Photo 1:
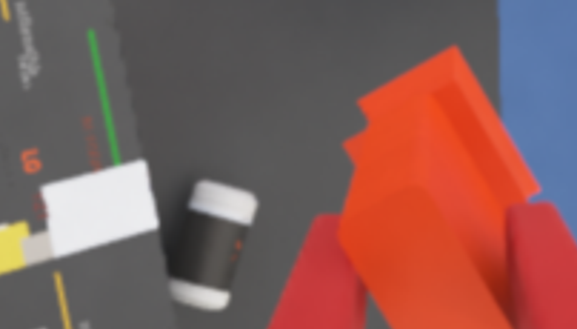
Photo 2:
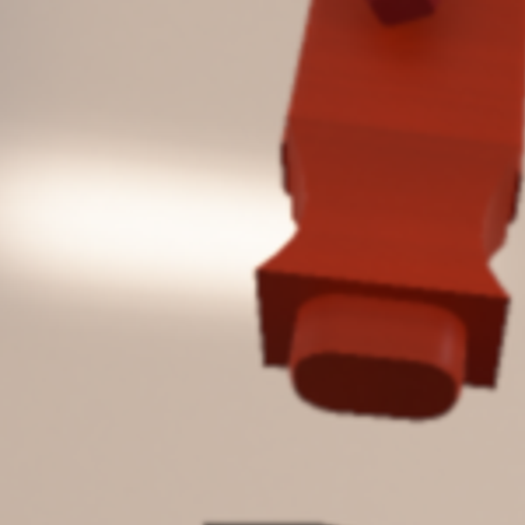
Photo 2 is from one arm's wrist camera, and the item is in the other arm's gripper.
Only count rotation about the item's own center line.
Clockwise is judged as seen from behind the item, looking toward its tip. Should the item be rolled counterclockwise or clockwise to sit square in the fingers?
clockwise
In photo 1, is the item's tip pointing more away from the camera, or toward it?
away
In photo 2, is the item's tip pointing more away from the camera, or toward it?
toward
